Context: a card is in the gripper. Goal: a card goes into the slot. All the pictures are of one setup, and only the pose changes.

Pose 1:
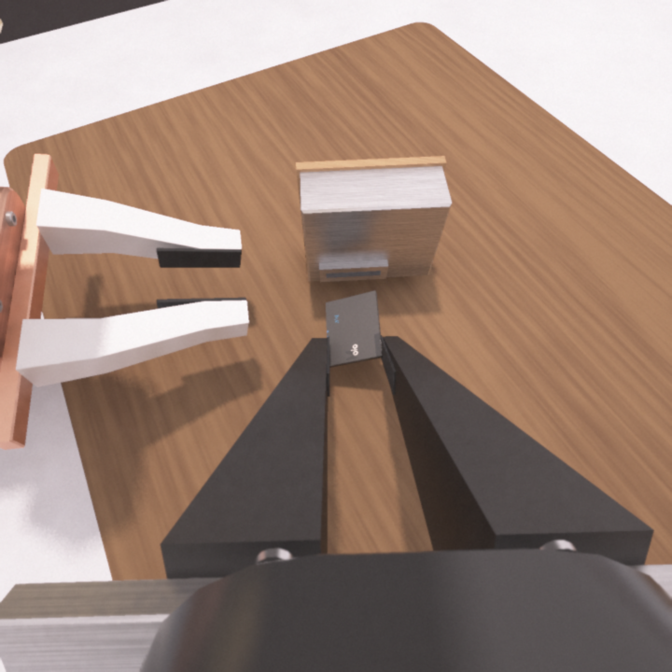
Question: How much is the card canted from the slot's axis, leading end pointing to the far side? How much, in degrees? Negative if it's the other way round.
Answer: -1.1

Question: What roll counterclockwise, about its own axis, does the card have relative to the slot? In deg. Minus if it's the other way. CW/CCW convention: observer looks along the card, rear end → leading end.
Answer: 21.7

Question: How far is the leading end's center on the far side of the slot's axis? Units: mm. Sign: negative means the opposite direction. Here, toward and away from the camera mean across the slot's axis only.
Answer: 1.8

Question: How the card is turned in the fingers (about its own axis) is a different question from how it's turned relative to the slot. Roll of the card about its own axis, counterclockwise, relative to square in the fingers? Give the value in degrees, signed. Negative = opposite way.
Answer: 21.7

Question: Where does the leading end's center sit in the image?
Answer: [350, 297]

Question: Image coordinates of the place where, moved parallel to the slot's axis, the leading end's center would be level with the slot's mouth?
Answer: [348, 277]

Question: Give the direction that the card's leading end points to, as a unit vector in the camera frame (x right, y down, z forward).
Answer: [-0.04, -0.89, 0.46]

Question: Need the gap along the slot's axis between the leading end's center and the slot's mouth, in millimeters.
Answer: 11.6 mm

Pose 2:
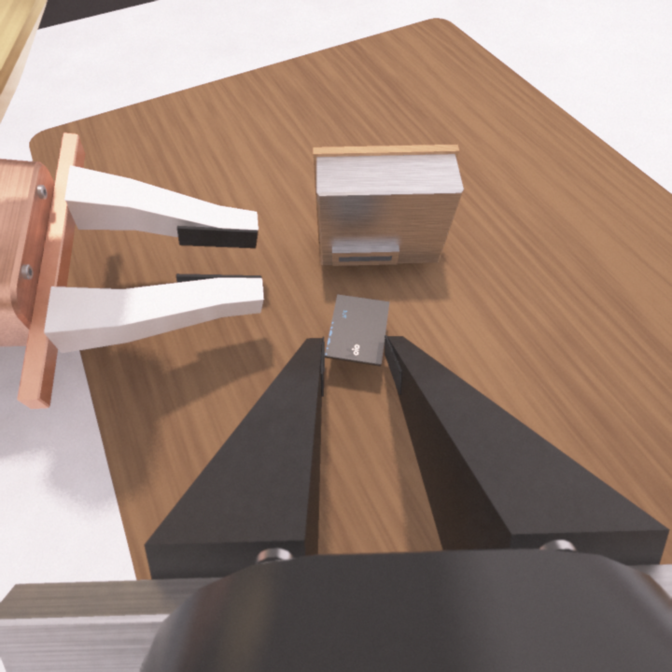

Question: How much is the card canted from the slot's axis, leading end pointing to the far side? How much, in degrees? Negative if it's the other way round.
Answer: 2.2

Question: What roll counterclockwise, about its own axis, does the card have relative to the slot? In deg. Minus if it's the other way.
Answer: 0.0

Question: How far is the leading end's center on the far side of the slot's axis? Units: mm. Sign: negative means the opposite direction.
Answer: 1.8

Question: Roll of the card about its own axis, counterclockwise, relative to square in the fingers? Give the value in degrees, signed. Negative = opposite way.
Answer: -0.1

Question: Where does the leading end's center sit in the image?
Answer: [363, 299]

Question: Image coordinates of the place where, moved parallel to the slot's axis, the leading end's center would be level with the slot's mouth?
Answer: [360, 261]

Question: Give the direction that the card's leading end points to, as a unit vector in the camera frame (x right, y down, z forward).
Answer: [0.17, -0.86, 0.48]

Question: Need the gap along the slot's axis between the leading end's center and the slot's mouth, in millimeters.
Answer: 21.6 mm

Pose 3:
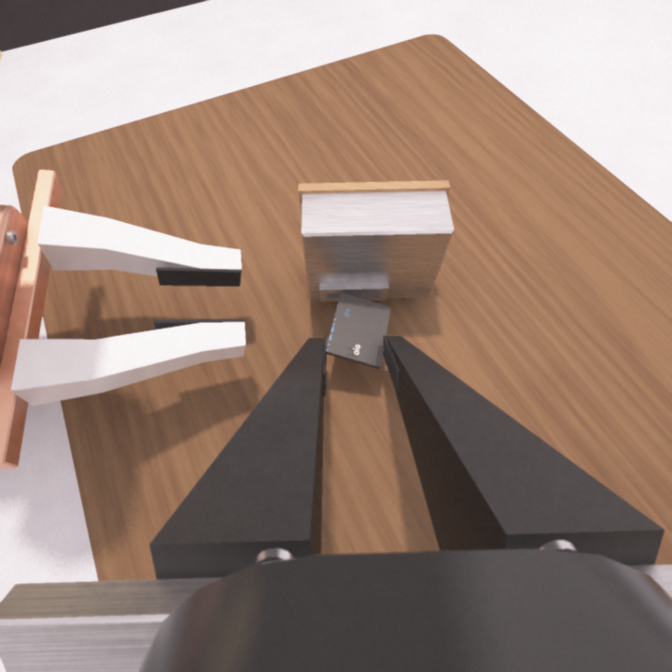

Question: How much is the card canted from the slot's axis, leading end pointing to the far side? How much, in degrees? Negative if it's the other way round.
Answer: 5.1

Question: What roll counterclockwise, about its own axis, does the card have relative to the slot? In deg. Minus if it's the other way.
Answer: -11.5

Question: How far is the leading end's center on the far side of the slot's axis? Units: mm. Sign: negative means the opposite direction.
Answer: 0.7

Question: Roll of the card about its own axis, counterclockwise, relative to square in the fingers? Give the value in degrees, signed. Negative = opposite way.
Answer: -12.0

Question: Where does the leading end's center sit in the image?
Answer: [365, 300]

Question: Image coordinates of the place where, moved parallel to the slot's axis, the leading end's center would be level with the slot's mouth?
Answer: [365, 295]

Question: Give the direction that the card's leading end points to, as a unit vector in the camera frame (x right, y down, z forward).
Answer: [0.21, -0.83, 0.52]

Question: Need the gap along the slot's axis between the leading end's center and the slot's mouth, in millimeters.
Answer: 3.0 mm

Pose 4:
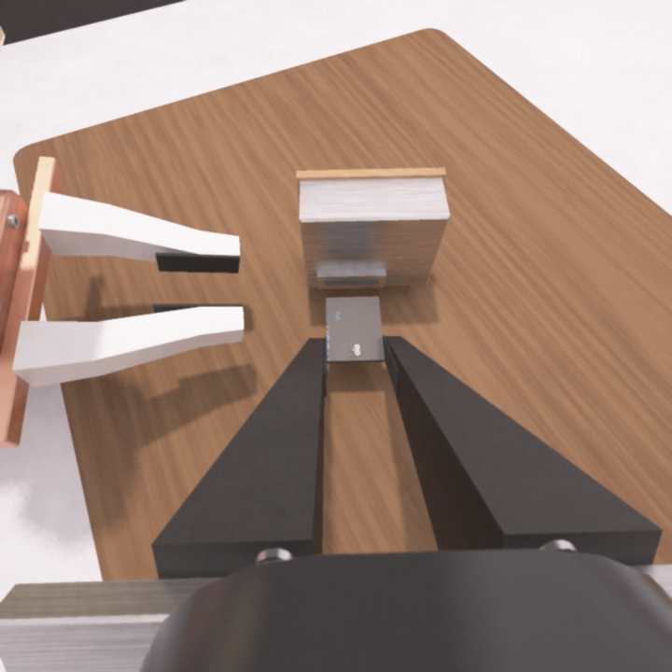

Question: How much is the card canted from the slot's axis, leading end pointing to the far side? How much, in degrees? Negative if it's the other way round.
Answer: 0.0

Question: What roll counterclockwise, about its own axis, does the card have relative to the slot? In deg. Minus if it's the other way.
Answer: 0.0

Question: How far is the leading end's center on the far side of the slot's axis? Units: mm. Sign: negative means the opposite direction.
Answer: 0.0

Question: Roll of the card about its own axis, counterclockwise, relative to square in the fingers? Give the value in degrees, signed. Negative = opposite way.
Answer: 0.0

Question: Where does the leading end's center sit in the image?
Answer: [352, 298]

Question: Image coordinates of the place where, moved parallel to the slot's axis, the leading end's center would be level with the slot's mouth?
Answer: [351, 282]

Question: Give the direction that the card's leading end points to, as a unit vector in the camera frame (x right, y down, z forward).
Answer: [-0.03, -0.88, 0.47]

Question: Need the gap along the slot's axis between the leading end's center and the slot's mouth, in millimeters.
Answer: 8.7 mm

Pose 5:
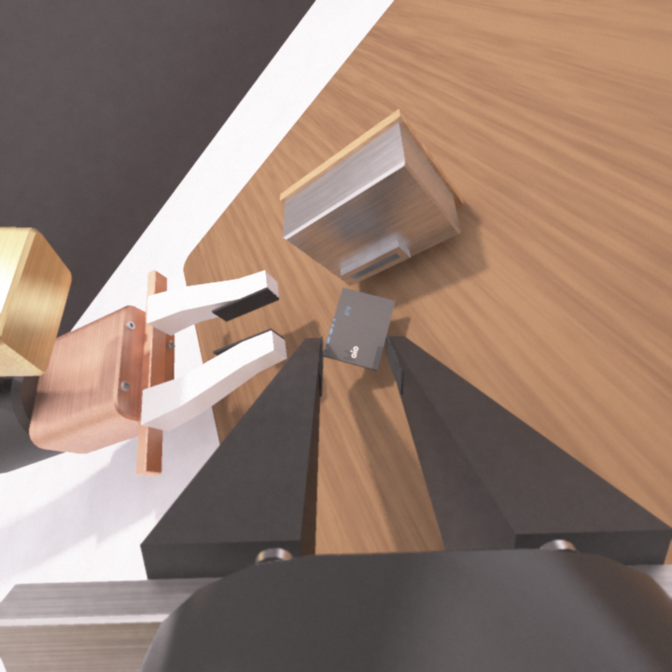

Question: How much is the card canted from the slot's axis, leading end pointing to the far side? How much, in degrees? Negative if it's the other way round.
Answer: -12.5

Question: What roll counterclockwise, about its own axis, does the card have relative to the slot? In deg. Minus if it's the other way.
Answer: -38.7

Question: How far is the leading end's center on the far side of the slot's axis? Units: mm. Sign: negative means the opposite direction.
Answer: 2.3

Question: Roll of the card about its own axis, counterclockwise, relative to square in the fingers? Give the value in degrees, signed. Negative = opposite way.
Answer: 2.2

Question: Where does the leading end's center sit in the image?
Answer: [368, 294]

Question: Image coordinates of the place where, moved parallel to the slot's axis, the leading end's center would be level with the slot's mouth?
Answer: [366, 270]

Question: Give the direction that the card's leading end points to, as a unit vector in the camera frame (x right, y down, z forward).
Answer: [0.27, -0.93, 0.23]

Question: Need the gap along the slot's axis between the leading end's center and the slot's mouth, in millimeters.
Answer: 13.2 mm

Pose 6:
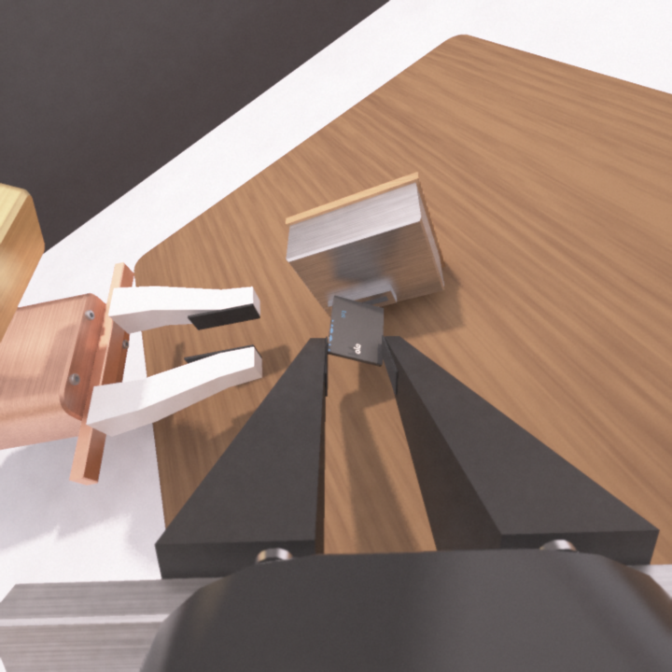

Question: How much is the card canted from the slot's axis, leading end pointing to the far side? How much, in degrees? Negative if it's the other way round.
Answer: 4.4

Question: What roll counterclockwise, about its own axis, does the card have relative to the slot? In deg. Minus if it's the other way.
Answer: -39.6

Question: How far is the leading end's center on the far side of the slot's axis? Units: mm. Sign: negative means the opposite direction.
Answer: -4.7

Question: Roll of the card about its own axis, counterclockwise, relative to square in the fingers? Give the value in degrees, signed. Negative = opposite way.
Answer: -16.6

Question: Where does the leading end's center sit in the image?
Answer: [358, 302]

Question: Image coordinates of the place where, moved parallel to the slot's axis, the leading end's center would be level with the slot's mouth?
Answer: [358, 298]

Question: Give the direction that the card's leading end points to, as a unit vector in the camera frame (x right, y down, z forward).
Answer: [0.09, -0.79, 0.61]

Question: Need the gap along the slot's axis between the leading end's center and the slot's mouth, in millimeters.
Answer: 2.6 mm

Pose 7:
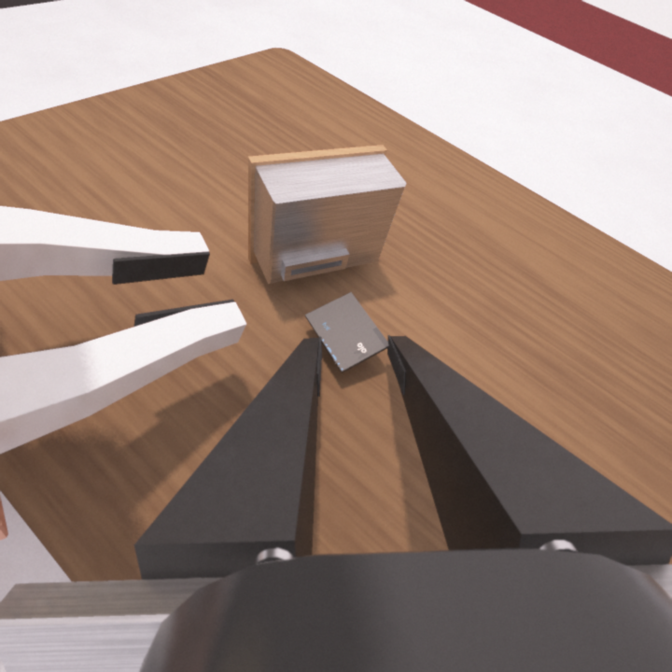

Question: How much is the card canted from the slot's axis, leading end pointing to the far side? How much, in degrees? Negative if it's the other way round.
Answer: -3.0

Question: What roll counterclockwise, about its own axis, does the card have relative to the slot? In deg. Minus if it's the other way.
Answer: 11.7

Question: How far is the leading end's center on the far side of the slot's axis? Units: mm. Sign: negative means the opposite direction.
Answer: 6.1

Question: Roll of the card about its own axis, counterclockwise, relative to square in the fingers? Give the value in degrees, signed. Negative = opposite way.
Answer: -0.3

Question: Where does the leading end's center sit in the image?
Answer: [328, 304]

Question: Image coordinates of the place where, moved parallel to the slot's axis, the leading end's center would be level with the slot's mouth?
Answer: [314, 277]

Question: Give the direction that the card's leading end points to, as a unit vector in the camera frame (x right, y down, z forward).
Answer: [-0.51, -0.75, 0.42]

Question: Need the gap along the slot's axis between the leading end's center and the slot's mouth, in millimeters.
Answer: 16.5 mm

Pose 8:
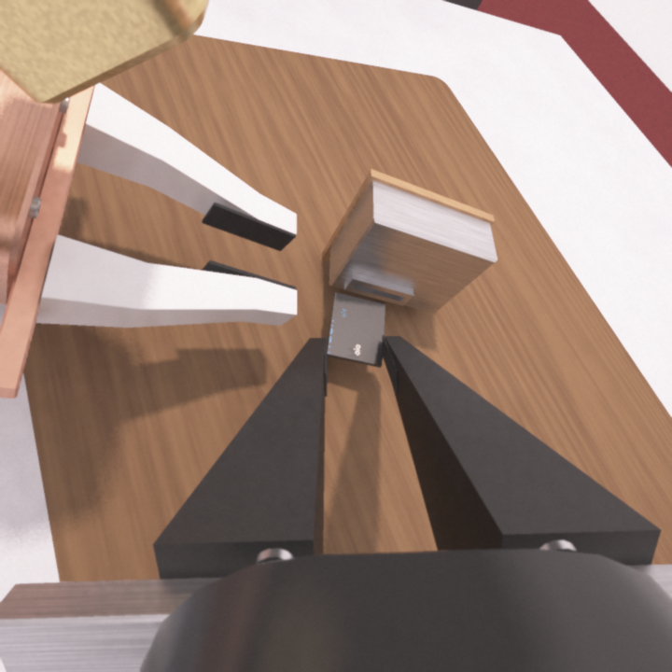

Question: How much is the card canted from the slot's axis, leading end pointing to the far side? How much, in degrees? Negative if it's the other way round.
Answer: 1.8

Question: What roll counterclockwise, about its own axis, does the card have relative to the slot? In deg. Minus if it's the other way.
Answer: 8.1

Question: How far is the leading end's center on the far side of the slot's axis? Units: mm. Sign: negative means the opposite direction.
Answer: -1.8

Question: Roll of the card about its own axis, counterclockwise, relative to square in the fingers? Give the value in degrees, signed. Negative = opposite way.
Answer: -14.8

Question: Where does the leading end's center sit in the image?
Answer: [359, 299]

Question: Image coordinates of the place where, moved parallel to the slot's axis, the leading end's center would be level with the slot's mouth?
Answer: [359, 291]

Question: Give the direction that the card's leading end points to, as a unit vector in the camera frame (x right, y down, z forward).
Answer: [0.11, -0.85, 0.51]

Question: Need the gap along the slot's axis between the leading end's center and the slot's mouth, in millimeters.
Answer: 4.6 mm
